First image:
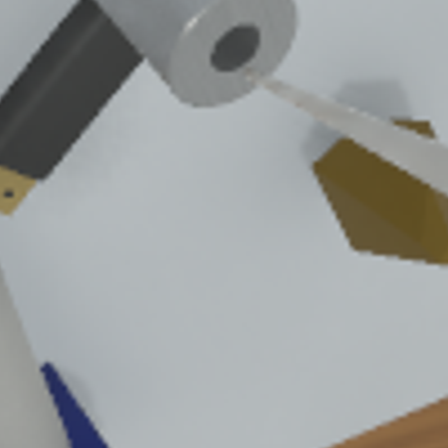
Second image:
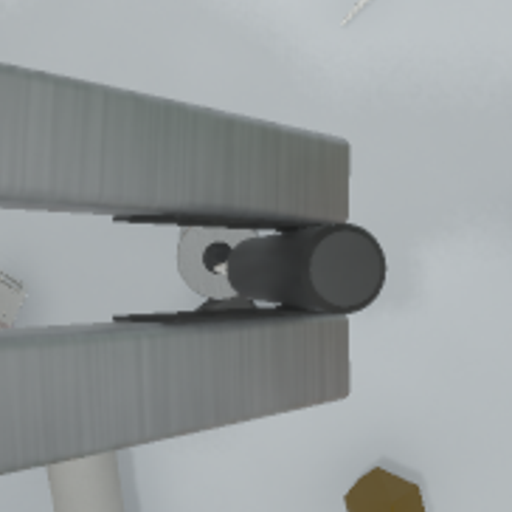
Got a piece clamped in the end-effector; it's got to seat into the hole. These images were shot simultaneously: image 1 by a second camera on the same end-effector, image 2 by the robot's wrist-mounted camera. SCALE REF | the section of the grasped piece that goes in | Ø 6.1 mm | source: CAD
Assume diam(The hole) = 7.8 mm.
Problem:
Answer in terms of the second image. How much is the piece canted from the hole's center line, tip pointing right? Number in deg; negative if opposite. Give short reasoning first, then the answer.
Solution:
Tip at (217, 268)
50 mm back along its center line: (257, 268)
If it were straight, that would be at (219, 354)
The difference has a component of 40.2 px right
At about 5.55 px/mm, that's 40.2 / 5.55 = 7.2 mm
Its back end leans asin(7.2 / 50) = 8° that way, so its tip points left
=> -8

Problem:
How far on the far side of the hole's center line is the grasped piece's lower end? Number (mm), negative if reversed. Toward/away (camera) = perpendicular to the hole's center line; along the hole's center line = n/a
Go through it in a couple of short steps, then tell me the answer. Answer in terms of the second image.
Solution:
The second image: tip at (217, 268), hole at (219, 258)
The first image: tip at (247, 73), hole at (236, 48)
Let g be the gap along the axis, d the offset away from the second image's camera, and s the offset to the right in the second image
s ≈ -0.5 mm
In the second image it looks 2.4 mm out along the axis: 0.29 g + 0.96 d = 2.4
In the first image it looks 3.4 mm out along the axis: 0.78 g + 0.57 d + 0.26 s = 3.4
Solving: g = 3.5 mm, d = 1.5 mm
=> 1.5

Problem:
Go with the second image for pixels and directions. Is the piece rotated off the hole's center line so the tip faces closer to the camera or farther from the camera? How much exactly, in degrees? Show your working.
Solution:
Tip at (217, 268)
50 mm back along its center line: (257, 268)
If it were straight, that would be at (219, 354)
The difference has a component of 79.0 px closer to the camera
At about 5.4 px/mm, that's 79.0 / 5.4 = 14.6 mm
Its back end leans asin(14.6 / 50) = 17° that way, so its tip points farther from the camera
=> Farther, 17 deg

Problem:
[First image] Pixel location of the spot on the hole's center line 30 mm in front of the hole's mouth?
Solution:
(366, 191)

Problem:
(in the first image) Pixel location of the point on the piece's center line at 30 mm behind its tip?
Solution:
(401, 147)

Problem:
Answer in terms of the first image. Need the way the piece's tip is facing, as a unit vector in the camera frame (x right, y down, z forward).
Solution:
[-0.73, -0.39, 0.55]

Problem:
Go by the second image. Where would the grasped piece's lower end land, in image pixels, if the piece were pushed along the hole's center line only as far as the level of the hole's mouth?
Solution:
(216, 264)

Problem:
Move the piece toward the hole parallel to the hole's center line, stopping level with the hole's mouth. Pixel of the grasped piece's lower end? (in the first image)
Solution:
(233, 57)

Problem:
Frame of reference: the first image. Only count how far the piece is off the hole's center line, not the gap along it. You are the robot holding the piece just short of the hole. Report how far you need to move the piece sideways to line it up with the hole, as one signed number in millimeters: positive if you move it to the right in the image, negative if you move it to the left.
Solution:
+1.0 mm

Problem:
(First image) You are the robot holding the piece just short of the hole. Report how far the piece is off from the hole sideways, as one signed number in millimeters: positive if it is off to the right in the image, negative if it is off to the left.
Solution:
-1.0 mm

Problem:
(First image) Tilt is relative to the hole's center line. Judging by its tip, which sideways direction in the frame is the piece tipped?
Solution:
Left

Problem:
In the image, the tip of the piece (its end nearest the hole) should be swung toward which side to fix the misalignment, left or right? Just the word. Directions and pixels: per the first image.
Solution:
right
